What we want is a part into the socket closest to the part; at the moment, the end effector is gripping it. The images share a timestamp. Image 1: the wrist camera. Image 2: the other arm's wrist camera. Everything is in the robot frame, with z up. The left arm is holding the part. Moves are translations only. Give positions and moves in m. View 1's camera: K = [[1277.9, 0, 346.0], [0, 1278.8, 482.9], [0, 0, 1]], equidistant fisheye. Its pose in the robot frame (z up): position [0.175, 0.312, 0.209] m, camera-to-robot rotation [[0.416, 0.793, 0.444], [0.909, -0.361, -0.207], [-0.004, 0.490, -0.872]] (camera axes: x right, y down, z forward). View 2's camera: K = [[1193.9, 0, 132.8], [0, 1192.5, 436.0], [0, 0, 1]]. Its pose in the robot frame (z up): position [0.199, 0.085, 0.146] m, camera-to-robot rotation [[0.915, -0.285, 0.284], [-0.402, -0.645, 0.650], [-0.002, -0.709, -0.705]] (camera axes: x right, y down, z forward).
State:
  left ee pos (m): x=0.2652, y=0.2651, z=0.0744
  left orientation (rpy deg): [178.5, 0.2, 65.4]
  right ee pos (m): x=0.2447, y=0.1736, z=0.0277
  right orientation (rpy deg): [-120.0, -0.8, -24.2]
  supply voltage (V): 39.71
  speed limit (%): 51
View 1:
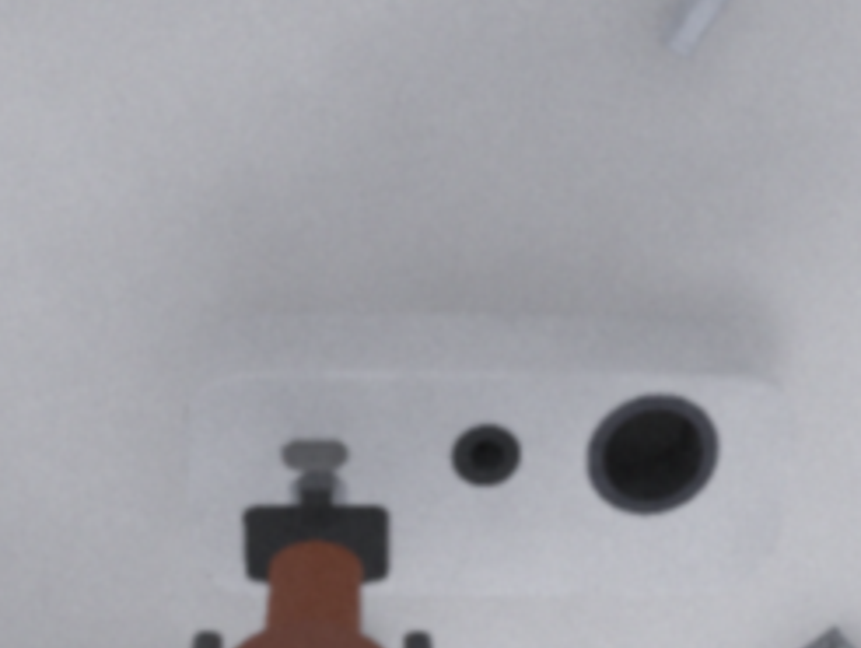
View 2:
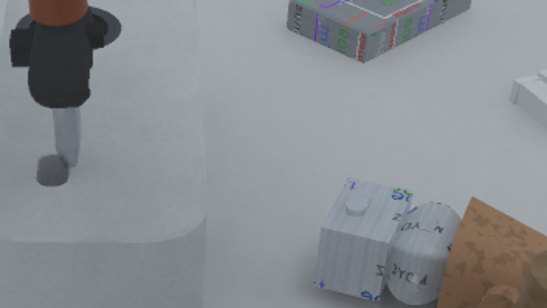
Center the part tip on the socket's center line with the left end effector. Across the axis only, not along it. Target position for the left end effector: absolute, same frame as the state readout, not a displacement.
x=0.2620, y=0.2657, z=0.0744
